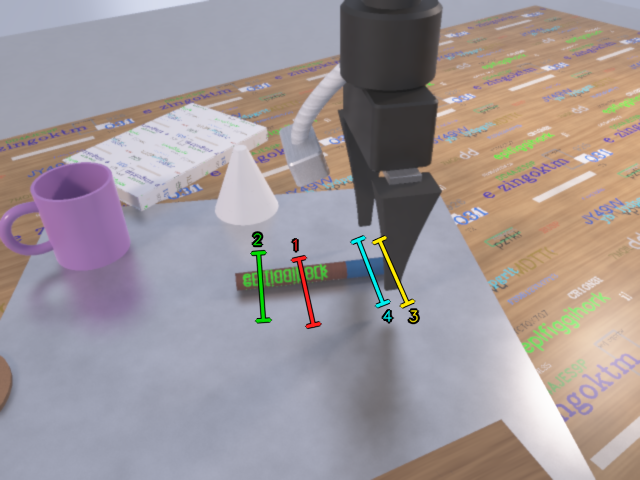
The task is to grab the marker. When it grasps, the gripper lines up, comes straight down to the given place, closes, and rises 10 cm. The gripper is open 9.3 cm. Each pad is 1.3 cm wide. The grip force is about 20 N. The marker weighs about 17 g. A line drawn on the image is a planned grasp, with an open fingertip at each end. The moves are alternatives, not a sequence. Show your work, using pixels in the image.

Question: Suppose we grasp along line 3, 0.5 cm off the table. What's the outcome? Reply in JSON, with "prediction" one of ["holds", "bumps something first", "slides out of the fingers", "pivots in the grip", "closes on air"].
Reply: Open fingertips: (379, 240) and (407, 303)
Way in: clear.
The fingers overlap it by 1.2 cm from their tips.
Width at the pads: 1.5 cm
Once gripped, the pads press on it head-on.
Weight: about 17 g
Center of mass: (313, 273), 6.9 cm horizontally from the middle of where it's gripped
The pads can hold that.
Answer: {"prediction": "holds"}

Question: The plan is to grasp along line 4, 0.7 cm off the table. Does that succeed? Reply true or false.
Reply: Open fingertips: (358, 239) and (382, 303)
Way in: clear.
The fingers overlap it by 1.0 cm from their tips.
Width at the pads: 1.5 cm
Once gripped, the pads press on it head-on.
Weight: about 17 g
Center of mass: (313, 273), 5.2 cm horizontally from the middle of where it's gripped
The pads can hold that.
Answer: true
